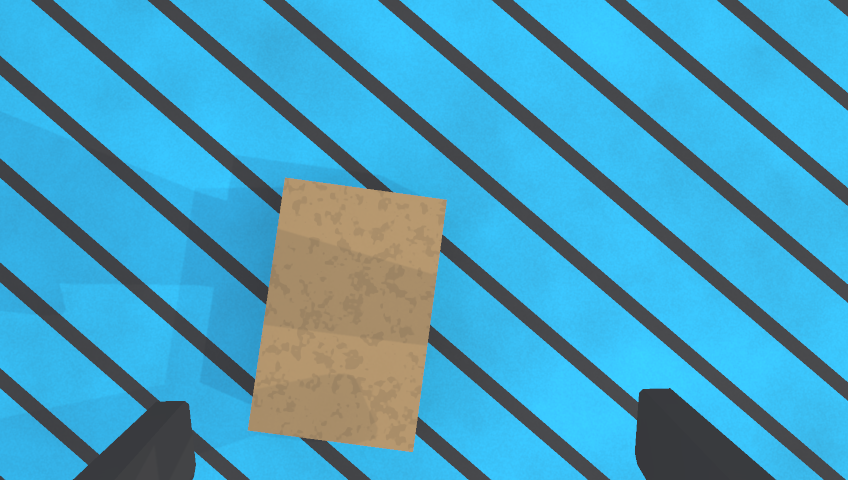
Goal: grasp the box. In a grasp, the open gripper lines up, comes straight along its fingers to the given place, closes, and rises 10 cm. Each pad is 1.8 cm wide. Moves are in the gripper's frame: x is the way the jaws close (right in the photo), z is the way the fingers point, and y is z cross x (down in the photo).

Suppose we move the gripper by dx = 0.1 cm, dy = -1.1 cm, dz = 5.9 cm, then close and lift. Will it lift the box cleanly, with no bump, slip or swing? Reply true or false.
true

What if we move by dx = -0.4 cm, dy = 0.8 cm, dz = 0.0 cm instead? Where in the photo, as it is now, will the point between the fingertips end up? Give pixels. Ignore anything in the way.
(398, 464)

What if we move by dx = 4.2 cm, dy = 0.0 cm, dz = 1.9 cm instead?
(588, 382)

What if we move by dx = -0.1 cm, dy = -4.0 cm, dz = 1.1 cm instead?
(409, 233)

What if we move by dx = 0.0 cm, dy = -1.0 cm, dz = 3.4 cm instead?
(414, 326)

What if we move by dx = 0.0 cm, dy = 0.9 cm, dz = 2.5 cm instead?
(416, 410)

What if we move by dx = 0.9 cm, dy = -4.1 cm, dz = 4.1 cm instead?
(446, 207)
